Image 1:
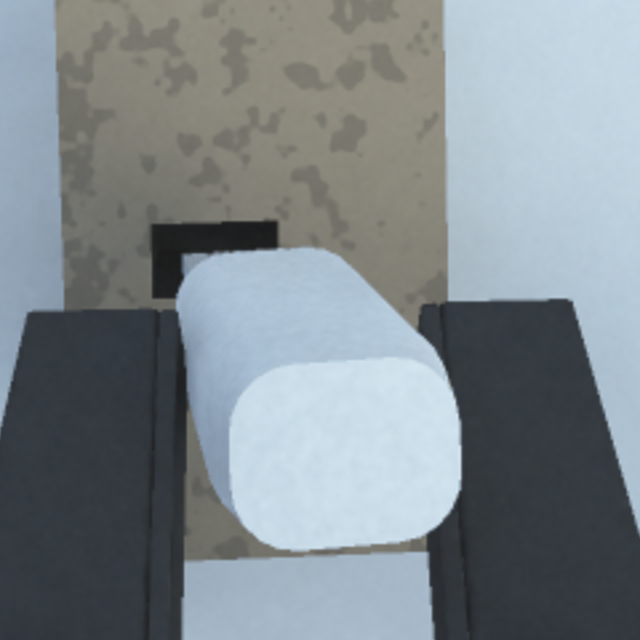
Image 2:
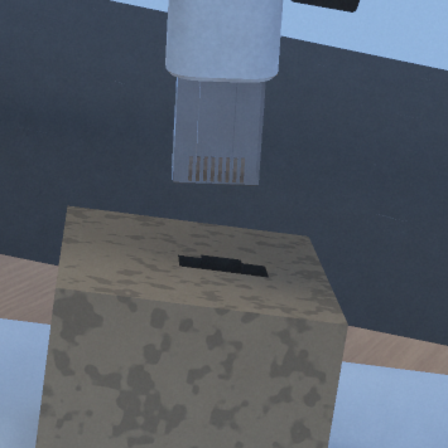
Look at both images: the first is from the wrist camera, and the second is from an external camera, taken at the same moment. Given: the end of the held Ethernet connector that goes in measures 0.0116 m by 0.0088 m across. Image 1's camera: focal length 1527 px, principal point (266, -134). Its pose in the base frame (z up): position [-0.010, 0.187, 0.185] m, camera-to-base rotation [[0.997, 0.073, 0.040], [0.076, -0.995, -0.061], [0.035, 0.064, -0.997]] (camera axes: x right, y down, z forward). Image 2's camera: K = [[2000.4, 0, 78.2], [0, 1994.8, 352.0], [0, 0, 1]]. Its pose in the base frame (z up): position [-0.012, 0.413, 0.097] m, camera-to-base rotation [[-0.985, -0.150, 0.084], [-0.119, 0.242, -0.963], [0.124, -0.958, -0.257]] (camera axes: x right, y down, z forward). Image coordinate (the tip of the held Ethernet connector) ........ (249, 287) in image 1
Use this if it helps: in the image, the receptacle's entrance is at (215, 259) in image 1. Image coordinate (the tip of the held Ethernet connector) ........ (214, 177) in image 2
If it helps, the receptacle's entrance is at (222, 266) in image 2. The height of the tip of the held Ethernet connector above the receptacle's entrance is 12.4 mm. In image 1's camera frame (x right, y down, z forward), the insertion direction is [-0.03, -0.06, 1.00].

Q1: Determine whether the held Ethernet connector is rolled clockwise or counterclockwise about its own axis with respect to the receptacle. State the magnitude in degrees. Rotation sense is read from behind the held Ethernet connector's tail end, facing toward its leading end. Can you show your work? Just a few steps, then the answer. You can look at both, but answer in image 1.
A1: Across its leading end, its midline runs from (183, 292) to (313, 283)
Matched to the receptacle, that would run from (183, 291) to (313, 284)
So it's rolled about 0°
So: 0°

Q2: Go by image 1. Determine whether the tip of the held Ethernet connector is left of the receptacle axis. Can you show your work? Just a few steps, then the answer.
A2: Leading end at (249, 287), receptacle at (215, 259)
Gap along the axis ≈ 12.4 mm
Pushed straight in, it lands at (246, 244)
Its miss has a component of 31.1 px right
Scale that way ≈ 10.35 px/mm
Offset = 31.1 / 10.35 = 3.0 mm
So: no

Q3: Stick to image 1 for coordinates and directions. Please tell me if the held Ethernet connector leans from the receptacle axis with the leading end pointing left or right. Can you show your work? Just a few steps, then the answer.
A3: Leading end at (249, 287)
50 mm back along its center line: (345, 452)
If it were straight, that would be at (270, 591)
The difference has a component of 80.9 px right
At about 17.82 px/mm, that's 80.9 / 17.82 = 4.5 mm
Its tail end leans asin(4.5 / 50) = 5° that way, so its leading end points left
So: left

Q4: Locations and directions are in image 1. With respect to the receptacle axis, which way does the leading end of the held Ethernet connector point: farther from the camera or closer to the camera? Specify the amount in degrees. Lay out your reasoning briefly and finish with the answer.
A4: Leading end at (249, 287)
50 mm back along its center line: (345, 452)
If it were straight, that would be at (270, 591)
The difference has a component of 127.7 px closer to the camera
At about 17.3 px/mm, that's 127.7 / 17.3 = 7.4 mm
Its tail end leans asin(7.4 / 50) = 9° that way, so its leading end points farther from the camera
So: farther, 9°

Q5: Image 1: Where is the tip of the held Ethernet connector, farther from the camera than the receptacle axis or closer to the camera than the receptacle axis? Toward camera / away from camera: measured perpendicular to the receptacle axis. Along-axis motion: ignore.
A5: closer

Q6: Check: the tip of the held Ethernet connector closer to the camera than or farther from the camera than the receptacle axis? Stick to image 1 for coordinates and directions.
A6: closer
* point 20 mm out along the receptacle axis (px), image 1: (216, 336)
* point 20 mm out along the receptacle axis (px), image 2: (243, 124)
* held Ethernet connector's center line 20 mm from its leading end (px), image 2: (223, 34)
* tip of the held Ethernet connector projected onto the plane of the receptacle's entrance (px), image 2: (201, 265)

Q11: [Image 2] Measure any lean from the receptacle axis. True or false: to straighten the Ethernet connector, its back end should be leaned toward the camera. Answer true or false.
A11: false

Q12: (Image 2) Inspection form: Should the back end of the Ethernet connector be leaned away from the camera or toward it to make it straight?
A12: The back end should be leaned 9° away from the camera.
